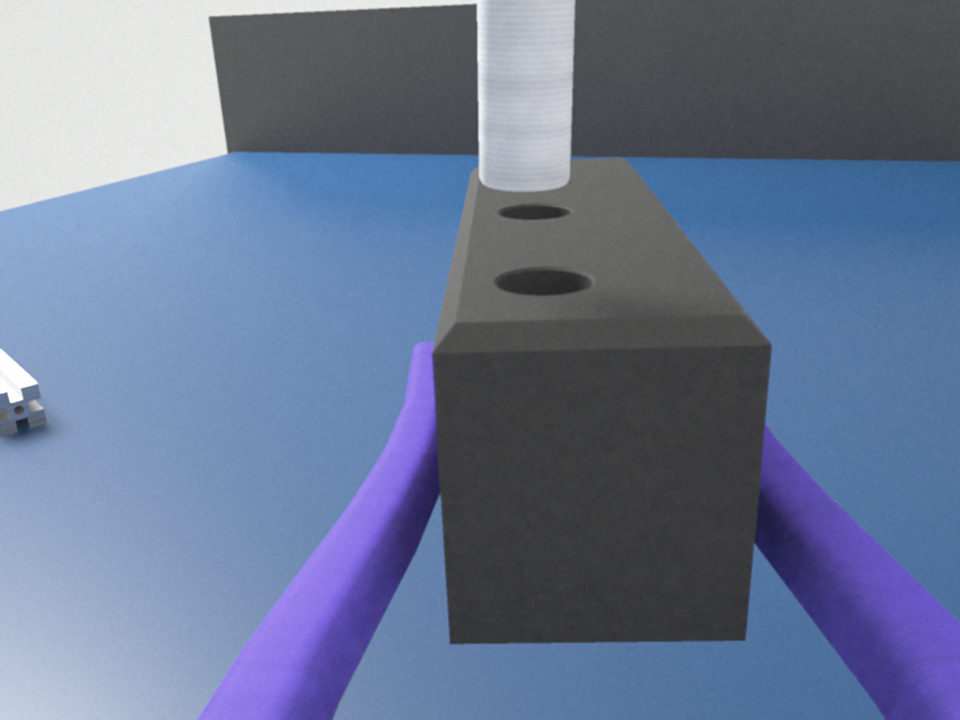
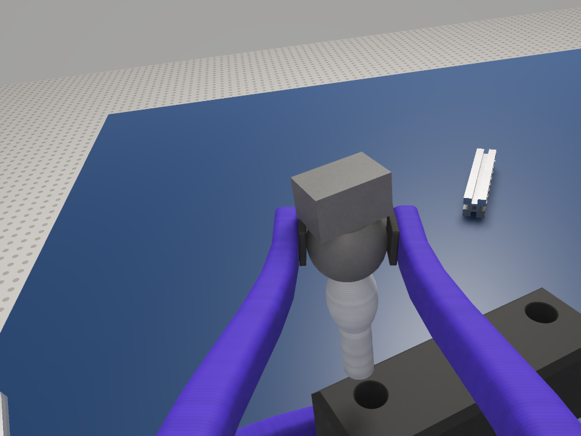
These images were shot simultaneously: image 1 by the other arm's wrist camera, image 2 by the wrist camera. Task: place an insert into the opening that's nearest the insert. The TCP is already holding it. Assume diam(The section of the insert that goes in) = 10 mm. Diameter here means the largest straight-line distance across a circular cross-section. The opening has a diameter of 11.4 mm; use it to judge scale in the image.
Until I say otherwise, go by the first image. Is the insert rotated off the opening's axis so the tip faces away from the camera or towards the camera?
Away
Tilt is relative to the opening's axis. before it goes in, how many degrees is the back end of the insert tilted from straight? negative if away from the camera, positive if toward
+2°
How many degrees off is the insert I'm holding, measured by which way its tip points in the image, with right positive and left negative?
-2°
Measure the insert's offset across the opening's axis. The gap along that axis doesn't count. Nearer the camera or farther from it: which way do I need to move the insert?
Farther from it.
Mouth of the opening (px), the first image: [544, 280]
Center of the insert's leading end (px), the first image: [524, 181]
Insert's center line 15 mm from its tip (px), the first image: [525, 38]
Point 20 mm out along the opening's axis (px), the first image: [542, 106]
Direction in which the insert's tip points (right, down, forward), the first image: [0.01, 0.91, 0.41]
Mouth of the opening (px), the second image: [370, 394]
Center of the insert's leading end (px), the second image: [359, 368]
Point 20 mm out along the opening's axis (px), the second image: [368, 352]
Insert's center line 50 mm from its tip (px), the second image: [347, 248]
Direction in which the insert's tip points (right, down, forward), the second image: [0.14, 0.82, 0.56]
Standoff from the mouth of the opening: 12.3 mm
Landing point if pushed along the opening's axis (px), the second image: [360, 393]
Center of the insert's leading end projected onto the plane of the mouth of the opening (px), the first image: [526, 287]
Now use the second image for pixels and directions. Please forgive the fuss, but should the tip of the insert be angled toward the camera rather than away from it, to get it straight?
Yes
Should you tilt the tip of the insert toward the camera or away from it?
toward
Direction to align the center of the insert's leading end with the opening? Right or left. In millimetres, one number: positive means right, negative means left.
3.4
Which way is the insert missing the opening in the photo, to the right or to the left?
It's missing it to the left.
